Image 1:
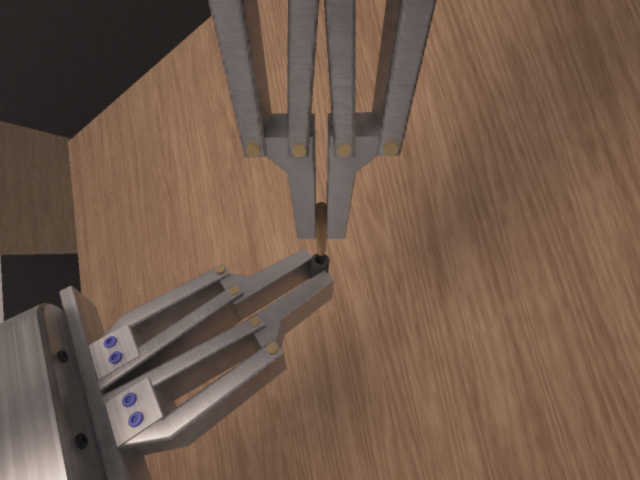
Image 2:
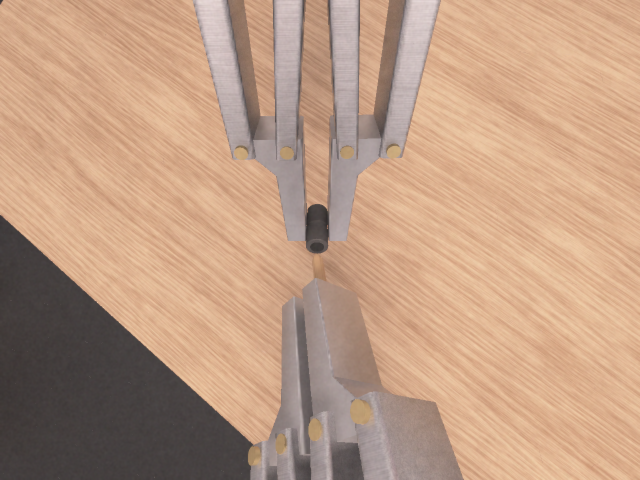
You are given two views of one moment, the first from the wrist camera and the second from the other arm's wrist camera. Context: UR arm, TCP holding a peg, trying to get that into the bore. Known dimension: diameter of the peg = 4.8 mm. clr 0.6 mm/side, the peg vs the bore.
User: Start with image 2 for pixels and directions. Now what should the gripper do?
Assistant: Tilt the peg's rear end 6° left, pivoting on its leading end. Then push it straight in.
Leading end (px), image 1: (321, 253)
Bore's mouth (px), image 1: (320, 259)
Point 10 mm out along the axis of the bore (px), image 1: (321, 247)
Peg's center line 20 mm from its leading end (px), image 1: (321, 223)
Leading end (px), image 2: (317, 256)
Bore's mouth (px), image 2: (317, 247)
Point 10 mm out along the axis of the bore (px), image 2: (316, 265)
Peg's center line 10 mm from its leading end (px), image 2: (319, 275)
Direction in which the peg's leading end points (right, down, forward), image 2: [-0.08, -0.72, 0.69]
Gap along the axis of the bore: 5.2 mm
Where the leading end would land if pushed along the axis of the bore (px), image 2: (317, 247)
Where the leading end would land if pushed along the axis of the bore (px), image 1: (320, 259)
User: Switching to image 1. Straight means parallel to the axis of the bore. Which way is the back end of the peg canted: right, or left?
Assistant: It's canted left.
